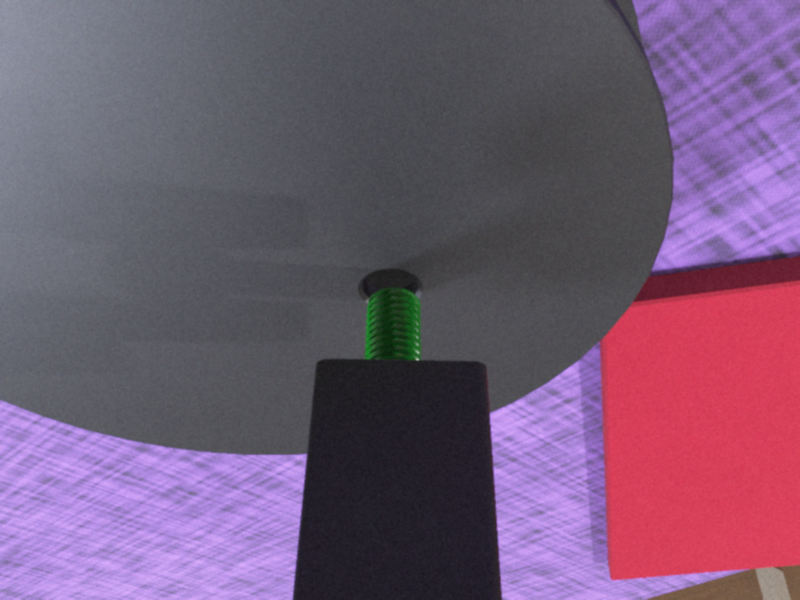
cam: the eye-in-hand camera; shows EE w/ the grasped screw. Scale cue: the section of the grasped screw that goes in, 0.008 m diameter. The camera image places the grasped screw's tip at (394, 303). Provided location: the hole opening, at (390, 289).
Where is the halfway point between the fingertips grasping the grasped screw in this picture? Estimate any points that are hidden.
(400, 433)

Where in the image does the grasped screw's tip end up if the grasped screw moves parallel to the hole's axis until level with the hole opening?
(393, 285)

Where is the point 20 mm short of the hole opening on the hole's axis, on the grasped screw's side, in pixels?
(391, 404)

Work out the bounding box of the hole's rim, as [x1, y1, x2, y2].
[362, 271, 418, 306]

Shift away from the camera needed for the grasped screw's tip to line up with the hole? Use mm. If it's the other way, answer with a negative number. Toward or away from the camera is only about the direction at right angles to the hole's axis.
0.8

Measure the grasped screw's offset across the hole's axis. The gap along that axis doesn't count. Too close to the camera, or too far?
Too close.

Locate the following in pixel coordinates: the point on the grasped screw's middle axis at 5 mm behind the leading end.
(393, 330)

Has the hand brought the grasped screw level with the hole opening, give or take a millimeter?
No

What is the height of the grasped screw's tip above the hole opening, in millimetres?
3.4 mm

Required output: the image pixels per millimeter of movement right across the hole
6.7

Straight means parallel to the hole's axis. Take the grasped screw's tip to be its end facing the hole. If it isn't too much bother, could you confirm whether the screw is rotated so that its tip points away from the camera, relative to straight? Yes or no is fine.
Yes

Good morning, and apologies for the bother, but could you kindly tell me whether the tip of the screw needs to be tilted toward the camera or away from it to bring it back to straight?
Toward

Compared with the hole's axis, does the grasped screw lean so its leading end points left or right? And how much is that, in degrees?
Right, 1.7°

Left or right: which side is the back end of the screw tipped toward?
Left

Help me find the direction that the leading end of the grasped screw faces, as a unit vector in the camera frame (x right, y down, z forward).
[0.01, -0.74, 0.67]
